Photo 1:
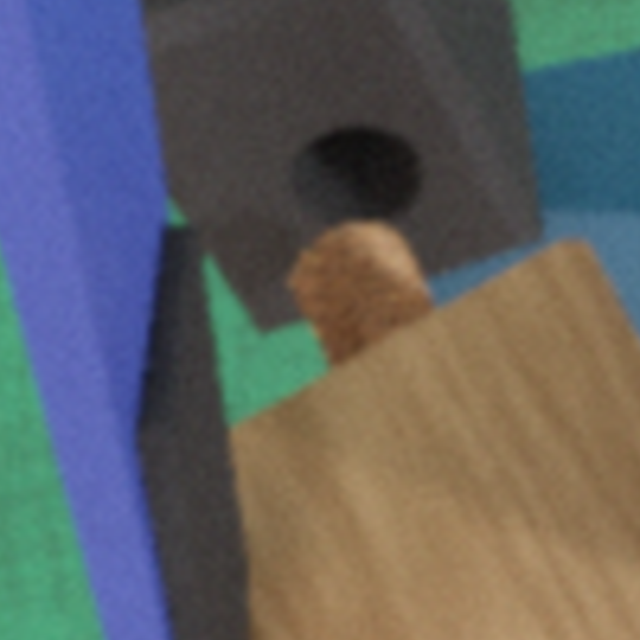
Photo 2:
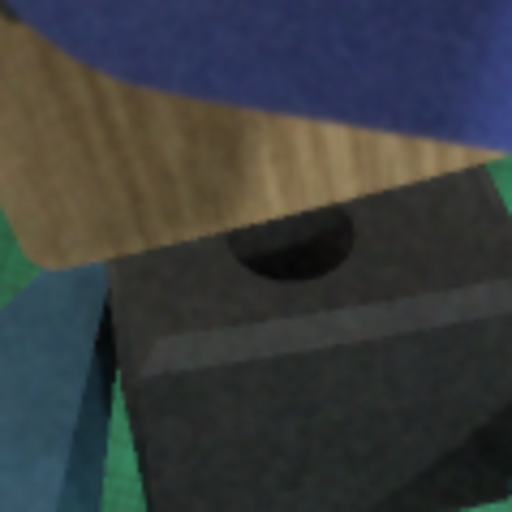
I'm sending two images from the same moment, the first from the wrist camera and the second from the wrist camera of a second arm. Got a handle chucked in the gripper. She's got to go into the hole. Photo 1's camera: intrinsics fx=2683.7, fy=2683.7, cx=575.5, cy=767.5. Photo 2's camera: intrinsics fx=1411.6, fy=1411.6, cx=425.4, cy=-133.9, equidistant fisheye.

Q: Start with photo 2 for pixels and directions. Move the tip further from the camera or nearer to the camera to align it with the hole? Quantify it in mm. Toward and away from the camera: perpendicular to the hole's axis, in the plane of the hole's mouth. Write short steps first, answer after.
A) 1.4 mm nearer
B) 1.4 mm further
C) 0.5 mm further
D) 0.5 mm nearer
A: Photo 2: tip at (268, 153), hole at (290, 234)
Photo 1: tip at (346, 265), hole at (357, 177)
Let g be the gap along the axis, d the offset away from photo 2's camera, and s the offset to the right in photo 2
s ≈ -1.5 mm
In photo 2 it looks 5.3 mm out along the axis: 0.69 g + 0.73 d + 0.01 s = 5.3
In photo 1 it looks -1.2 mm across the axis (right is positive): -0.99 d - 0.1 s = -1.2
Solving: g = 6.3 mm, d = 1.4 mm
Answer: A
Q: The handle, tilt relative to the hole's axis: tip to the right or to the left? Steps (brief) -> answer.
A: Tip at (268, 153)
10 mm back along its center line: (252, 71)
If it were straight, that would be at (270, 36)
The difference has a component of 17.4 px to the left
At about 16.37 px/mm, that's 17.4 / 16.37 = 1.1 mm
Its back end leans asin(1.1 / 10) = 6° that way, so its tip points to the right
Answer: Right
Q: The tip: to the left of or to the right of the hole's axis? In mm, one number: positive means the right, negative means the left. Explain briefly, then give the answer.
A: Tip at (268, 153), hole at (290, 234)
Gap along the axis ≈ 6.3 mm
Pushed straight in, it lands at (268, 219)
Its miss has a component of 22.6 px to the left
Scale that way ≈ 14.56 px/mm
Offset = 22.6 / 14.56 = 1.6 mm
Answer: -1.6
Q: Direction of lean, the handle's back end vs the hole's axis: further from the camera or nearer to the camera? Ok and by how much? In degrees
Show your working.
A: Tip at (268, 153)
10 mm back along its center line: (252, 71)
If it were straight, that would be at (270, 36)
The difference has a component of 29.6 px nearer to the camera
At about 10.4 px/mm, that's 29.6 / 10.4 = 2.8 mm
Its back end leans asin(2.8 / 10) = 16° that way, so its tip points further from the camera
Answer: 16° nearer
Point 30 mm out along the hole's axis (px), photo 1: (387, 524)
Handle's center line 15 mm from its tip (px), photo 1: (431, 435)
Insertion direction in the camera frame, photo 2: [-0.08, 0.85, 0.52]
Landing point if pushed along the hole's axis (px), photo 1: (341, 198)
